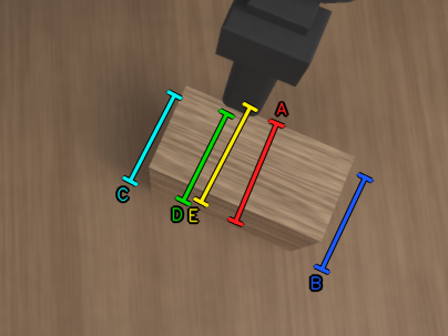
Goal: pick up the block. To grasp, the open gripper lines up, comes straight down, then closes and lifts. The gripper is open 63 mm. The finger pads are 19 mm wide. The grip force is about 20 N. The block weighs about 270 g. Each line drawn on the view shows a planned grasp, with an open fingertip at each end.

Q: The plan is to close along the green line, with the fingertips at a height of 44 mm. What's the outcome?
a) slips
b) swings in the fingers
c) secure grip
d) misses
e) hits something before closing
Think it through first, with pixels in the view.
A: Open fingertips: [183, 201] and [226, 113]
Way in: clear.
The fingers overlap it by 36 mm from their tips.
Width at the pads: 52 mm
Once gripped, the pads press on it head-on.
Weight: about 270 g
Center of mass: [242, 175], 27 mm horizontally from the middle of where it's gripped
The pads can hold that.
Answer: c
